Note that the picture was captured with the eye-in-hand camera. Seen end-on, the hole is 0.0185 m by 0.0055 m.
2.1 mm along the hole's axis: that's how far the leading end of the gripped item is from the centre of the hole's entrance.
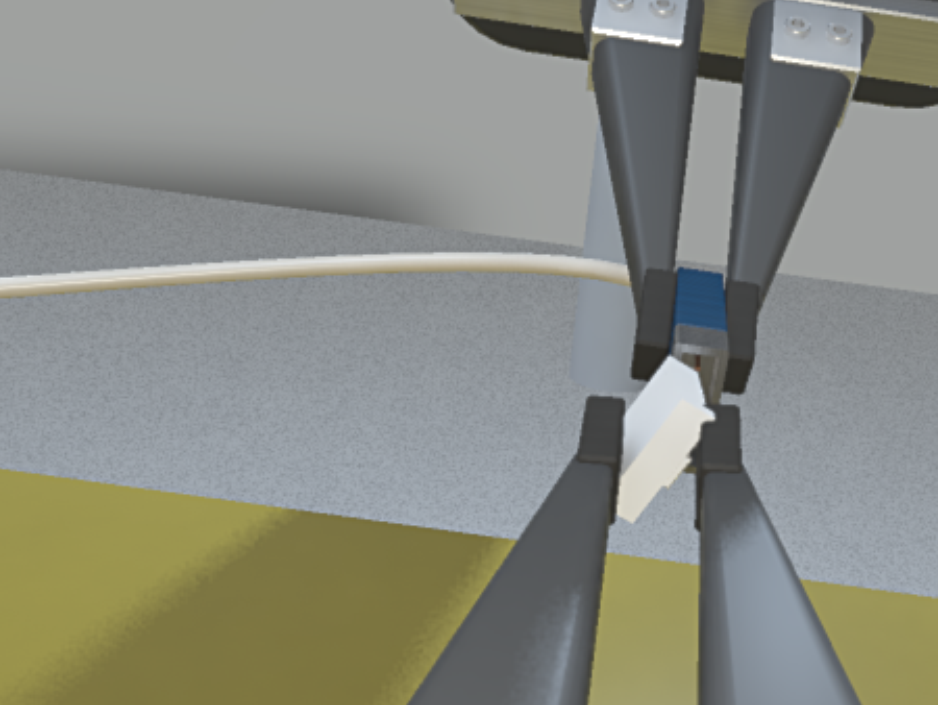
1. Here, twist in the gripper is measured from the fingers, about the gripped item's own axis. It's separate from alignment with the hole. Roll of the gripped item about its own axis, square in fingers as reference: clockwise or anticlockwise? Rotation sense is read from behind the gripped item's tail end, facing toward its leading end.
clockwise
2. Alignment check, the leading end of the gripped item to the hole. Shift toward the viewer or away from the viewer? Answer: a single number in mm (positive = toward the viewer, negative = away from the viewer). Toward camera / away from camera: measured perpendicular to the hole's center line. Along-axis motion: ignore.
-1.0
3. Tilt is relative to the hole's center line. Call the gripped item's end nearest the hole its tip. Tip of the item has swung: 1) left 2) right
1
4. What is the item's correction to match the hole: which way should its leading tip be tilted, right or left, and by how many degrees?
Right, 6 degrees
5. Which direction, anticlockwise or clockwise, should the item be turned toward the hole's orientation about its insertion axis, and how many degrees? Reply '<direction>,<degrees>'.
anticlockwise,27
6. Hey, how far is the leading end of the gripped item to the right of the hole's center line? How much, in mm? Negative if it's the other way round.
-6.4
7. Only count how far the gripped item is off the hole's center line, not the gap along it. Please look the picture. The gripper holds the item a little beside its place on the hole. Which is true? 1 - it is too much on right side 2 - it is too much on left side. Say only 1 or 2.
2
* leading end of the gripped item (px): (647, 409)
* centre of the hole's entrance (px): (690, 410)
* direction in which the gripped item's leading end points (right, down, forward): [-0.06, -0.44, 0.90]
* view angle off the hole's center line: 26°
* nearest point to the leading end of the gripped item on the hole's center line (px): (690, 417)
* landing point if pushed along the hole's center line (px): (648, 403)
